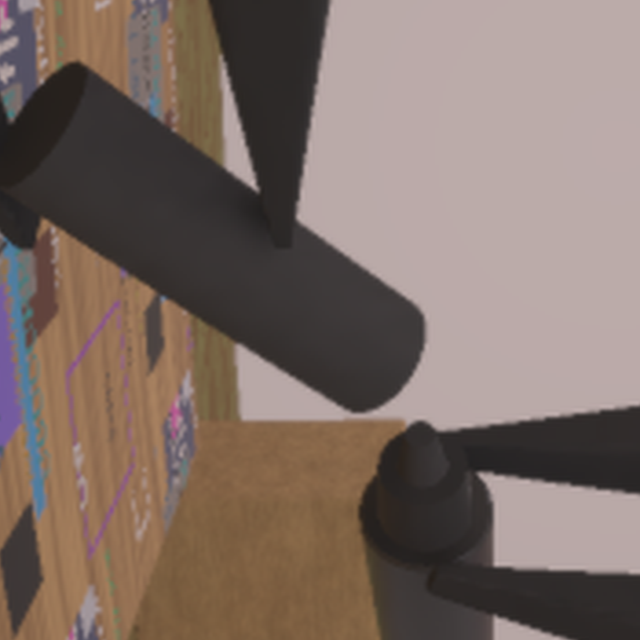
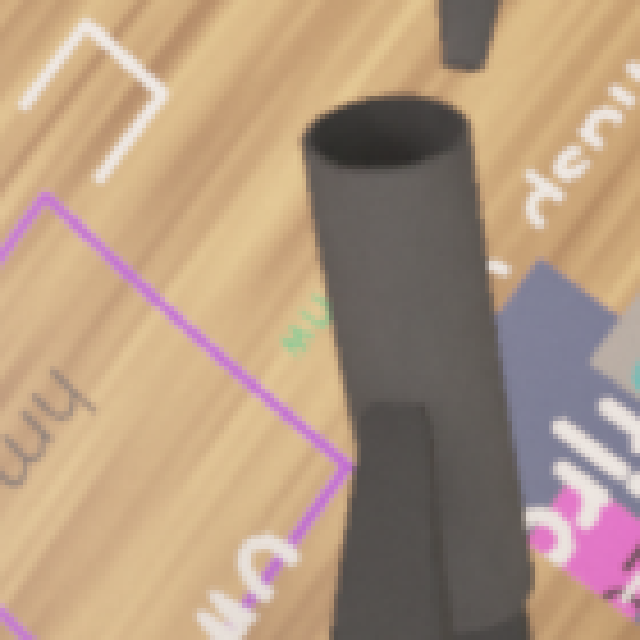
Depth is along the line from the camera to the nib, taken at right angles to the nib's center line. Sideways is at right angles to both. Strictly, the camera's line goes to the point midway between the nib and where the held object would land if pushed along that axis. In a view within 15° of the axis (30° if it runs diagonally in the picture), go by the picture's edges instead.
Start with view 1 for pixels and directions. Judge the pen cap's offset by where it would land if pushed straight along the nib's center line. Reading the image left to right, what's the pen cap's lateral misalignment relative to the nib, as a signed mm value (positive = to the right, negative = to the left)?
-3.9 mm
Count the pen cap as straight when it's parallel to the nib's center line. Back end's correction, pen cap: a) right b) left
a
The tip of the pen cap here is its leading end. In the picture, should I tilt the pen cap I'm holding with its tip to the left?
Yes
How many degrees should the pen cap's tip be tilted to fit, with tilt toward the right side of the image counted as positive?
-39°
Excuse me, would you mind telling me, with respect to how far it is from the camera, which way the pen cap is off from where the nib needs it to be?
Too far from the camera
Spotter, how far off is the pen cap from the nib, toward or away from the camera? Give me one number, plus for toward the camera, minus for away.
-8.3 mm
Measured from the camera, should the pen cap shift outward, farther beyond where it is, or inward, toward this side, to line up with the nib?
Inward
